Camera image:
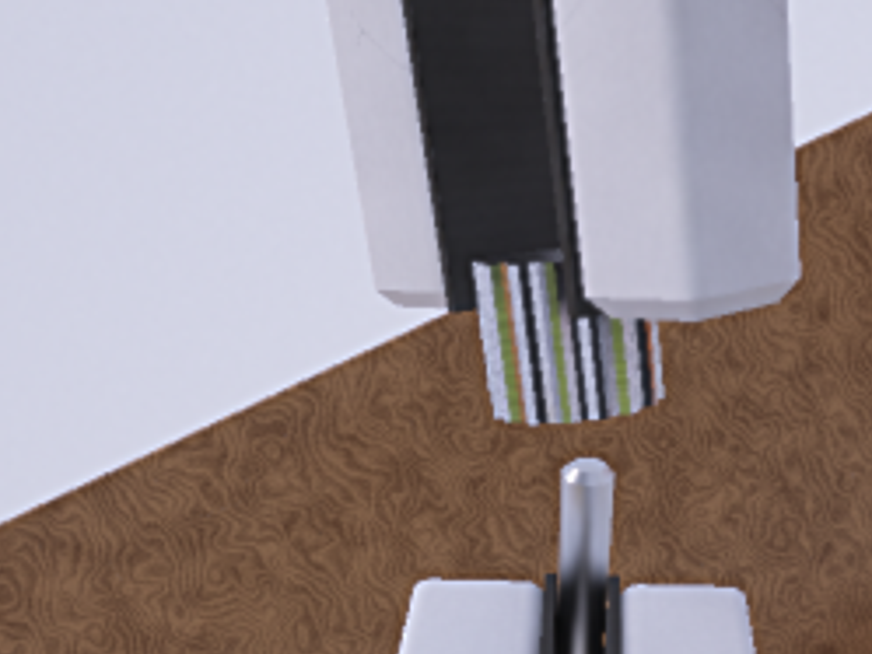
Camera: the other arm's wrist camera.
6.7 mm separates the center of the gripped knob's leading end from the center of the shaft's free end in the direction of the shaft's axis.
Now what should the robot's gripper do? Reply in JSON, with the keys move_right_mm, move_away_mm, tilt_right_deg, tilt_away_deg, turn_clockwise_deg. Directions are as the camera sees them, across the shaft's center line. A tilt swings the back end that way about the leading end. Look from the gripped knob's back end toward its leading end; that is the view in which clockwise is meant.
{"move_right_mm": 1.2, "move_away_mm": 0.9, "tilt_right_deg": 9, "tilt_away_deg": -11, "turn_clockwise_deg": 0}

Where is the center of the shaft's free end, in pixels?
(588,464)

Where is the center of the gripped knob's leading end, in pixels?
(578,403)

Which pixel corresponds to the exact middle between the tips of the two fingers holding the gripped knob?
(568,304)

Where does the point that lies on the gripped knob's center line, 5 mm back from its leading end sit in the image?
(572,350)

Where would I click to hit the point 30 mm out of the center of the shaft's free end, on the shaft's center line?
(603,142)

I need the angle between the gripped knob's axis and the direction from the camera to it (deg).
78

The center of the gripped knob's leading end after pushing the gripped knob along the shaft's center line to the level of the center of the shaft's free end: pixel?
(576,468)
